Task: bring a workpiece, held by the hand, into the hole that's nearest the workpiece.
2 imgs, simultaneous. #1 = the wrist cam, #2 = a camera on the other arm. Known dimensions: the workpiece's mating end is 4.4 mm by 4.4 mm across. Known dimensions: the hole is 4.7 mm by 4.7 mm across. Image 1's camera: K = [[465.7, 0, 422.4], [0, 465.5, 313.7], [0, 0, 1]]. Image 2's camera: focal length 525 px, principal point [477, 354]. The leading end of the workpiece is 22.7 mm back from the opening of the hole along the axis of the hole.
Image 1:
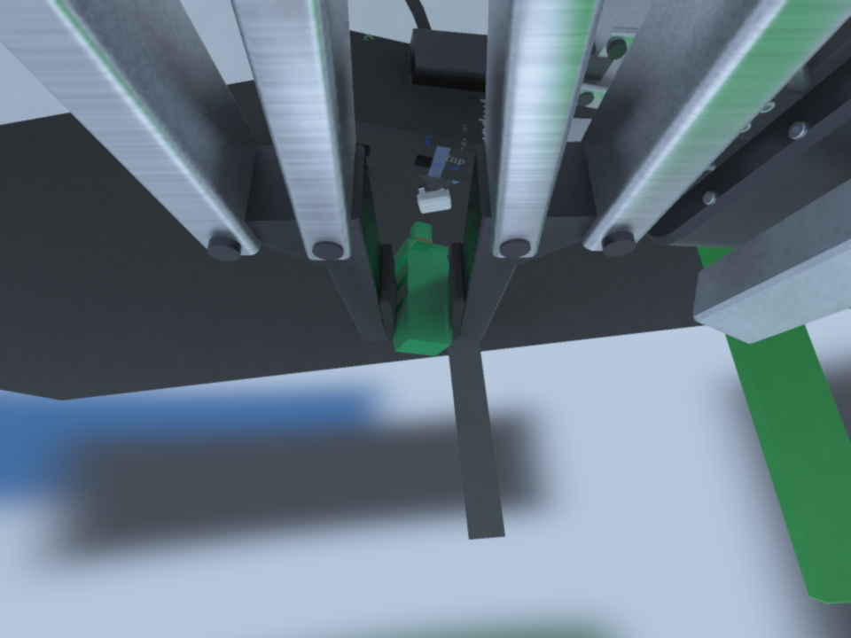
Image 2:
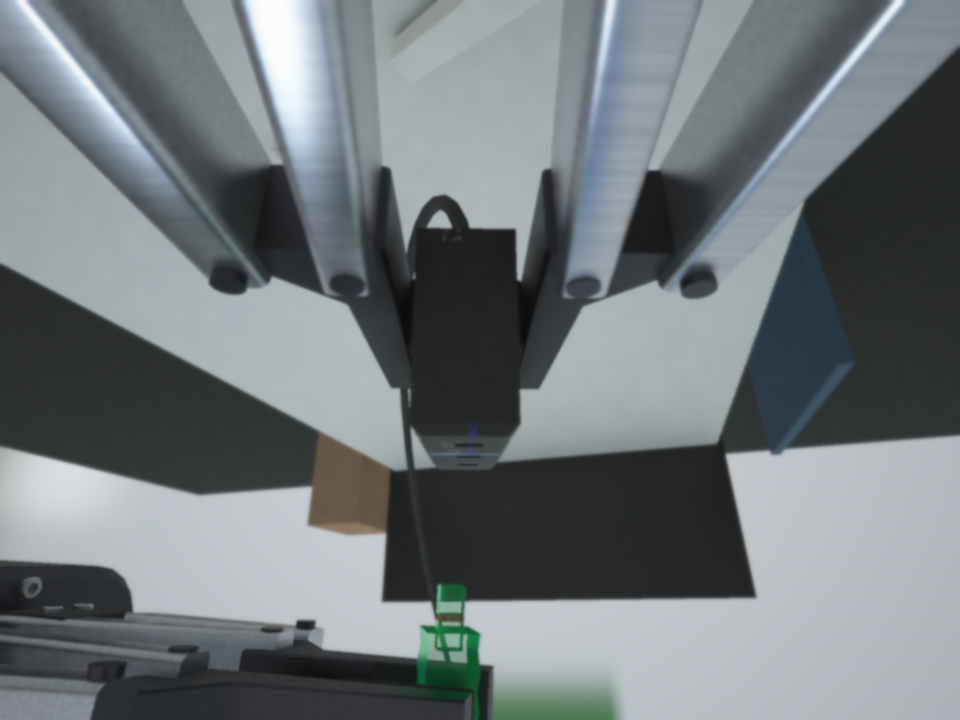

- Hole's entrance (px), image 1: [424, 161]
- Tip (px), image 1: [420, 227]
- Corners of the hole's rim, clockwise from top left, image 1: [417, 154], [434, 157], [430, 168], [414, 165]
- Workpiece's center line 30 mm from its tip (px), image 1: [422, 339]
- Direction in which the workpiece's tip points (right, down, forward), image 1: [-0.01, -0.92, 0.40]
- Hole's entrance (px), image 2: [468, 456]
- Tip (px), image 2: [451, 585]
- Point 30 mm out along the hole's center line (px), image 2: [467, 630]
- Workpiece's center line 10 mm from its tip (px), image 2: [448, 648]
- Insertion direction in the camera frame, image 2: [0.00, -0.96, 0.29]
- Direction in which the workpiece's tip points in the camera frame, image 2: [0.04, -0.93, 0.36]
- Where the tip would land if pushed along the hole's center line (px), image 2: [453, 456]
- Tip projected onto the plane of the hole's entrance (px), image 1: [426, 154]
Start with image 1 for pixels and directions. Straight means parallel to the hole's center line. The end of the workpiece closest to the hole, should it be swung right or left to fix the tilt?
It should be swung right.
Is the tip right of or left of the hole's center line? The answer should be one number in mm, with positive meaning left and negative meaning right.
-1
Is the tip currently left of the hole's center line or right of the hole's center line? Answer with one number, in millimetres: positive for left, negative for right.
-1
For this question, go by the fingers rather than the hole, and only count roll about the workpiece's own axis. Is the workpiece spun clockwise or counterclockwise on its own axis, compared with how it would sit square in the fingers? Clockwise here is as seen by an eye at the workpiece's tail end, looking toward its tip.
Clockwise
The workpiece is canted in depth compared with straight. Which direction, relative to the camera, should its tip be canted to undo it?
Toward the camera
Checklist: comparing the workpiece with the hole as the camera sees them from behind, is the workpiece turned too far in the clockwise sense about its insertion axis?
Yes
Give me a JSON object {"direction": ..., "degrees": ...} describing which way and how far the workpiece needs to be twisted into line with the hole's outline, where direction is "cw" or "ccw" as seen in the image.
{"direction": "ccw", "degrees": 12}
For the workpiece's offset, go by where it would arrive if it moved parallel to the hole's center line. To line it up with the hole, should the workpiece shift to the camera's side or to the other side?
the other side
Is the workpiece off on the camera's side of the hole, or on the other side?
the camera's side
